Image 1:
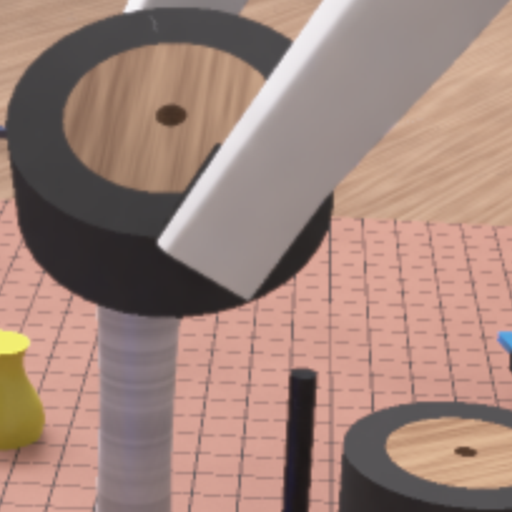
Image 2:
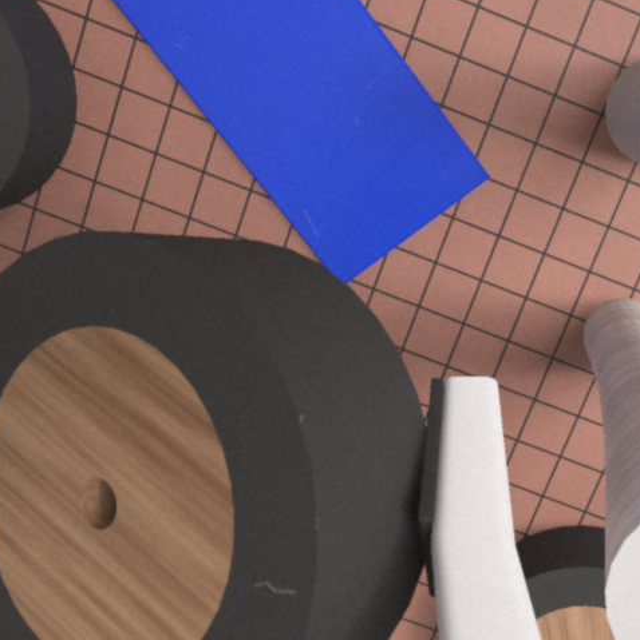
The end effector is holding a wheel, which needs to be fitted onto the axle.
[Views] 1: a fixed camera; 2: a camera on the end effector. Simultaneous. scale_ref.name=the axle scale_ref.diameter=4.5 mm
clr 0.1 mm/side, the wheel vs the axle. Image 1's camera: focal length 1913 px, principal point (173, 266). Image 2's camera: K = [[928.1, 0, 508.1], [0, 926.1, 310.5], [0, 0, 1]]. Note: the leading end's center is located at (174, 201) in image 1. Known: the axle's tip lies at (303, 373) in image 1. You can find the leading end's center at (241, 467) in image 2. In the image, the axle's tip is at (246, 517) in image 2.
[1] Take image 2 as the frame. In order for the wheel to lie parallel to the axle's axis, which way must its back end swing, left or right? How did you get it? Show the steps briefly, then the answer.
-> Leading end at (241, 467)
10 mm back along its center line: (169, 485)
If it were straight, that would be at (210, 509)
The difference has a component of 43.8 px left
At about 10.23 px/mm, that's 43.8 / 10.23 = 4.3 mm
Its back end leans asin(4.3 / 10) = 25° that way, so its leading end points right
Answer: right
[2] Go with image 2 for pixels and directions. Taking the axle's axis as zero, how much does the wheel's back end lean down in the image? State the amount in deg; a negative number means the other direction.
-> -11
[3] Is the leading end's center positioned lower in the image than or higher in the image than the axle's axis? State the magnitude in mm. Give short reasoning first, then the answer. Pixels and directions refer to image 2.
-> Leading end at (241, 467), axle at (246, 517)
Gap along the axis ≈ 27.2 mm
Pushed straight on, it lands at (301, 386)
Its miss has a component of 131.8 px up in the image
Scale that way ≈ 6.75 px/mm
Offset = 131.8 / 6.75 = 19.5 mm
Answer: higher, 19.5 mm
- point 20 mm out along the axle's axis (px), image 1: (310, 254)
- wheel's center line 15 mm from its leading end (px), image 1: (171, 131)
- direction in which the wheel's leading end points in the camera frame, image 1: [0.03, 0.67, 0.74]
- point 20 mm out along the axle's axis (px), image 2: (197, 593)
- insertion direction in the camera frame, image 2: [0.02, -0.24, 0.97]
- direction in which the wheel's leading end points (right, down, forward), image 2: [0.44, -0.02, 0.90]
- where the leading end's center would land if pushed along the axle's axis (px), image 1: (169, 362)
